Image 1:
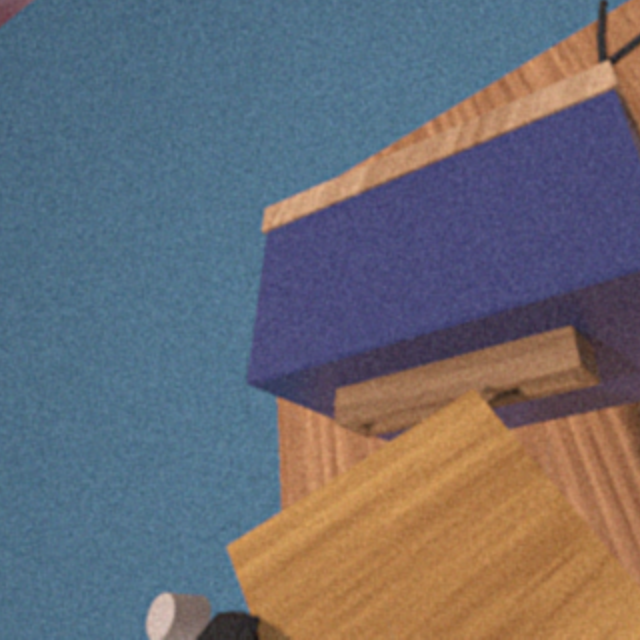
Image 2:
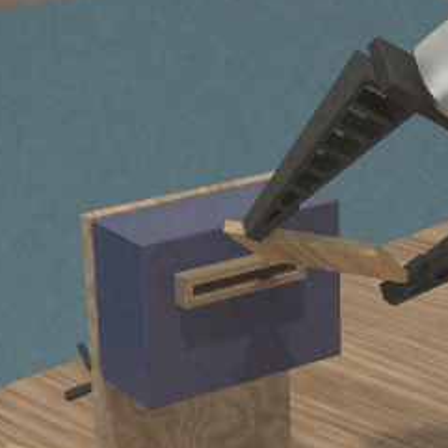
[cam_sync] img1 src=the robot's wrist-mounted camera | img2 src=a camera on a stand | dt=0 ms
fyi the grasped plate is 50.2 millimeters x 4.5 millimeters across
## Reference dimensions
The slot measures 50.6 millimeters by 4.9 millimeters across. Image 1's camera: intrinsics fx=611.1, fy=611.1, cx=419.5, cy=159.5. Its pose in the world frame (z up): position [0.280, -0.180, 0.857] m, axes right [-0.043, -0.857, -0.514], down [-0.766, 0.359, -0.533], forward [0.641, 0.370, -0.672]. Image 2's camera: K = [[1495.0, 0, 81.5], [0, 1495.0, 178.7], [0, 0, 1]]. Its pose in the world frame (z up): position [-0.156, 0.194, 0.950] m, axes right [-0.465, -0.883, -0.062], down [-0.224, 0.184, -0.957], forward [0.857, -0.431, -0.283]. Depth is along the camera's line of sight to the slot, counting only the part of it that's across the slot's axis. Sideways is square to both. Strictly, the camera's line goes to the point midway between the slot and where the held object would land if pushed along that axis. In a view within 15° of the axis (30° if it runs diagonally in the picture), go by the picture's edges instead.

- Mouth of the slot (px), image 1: [461, 406]
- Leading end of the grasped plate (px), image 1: [362, 465]
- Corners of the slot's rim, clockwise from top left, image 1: [358, 426], [568, 376], [576, 383], [371, 431]
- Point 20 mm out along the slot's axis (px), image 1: [470, 510]
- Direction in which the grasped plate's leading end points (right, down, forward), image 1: [-0.55, -0.46, 0.70]
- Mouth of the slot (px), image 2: [247, 278]
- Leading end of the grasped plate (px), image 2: [245, 240]
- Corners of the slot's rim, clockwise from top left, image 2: [193, 286], [298, 260], [298, 271], [194, 298]
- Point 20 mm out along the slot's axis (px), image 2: [275, 293]
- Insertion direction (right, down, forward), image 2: [-0.46, -0.22, 0.86]
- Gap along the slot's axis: 14.5 mm
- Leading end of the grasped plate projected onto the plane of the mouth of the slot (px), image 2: [224, 230]
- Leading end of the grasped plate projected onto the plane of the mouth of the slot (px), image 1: [364, 386]

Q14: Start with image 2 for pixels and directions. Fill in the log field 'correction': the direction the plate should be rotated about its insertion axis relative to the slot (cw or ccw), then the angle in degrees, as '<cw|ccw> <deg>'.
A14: ccw 32.3

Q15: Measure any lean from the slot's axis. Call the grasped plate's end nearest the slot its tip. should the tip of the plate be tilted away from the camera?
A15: yes

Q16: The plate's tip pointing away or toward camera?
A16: toward

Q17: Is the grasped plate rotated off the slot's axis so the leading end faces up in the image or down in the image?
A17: Down

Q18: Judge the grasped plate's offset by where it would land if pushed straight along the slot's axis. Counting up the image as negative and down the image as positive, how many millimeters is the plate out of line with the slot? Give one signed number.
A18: -13.6 mm

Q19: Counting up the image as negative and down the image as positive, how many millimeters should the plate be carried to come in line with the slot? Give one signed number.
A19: +13.6 mm

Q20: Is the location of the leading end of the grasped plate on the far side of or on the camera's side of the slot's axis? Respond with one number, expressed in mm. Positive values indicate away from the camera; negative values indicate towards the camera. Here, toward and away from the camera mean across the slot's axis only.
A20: -20.6

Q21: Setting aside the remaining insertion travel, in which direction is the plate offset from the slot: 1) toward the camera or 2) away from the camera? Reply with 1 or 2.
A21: 1
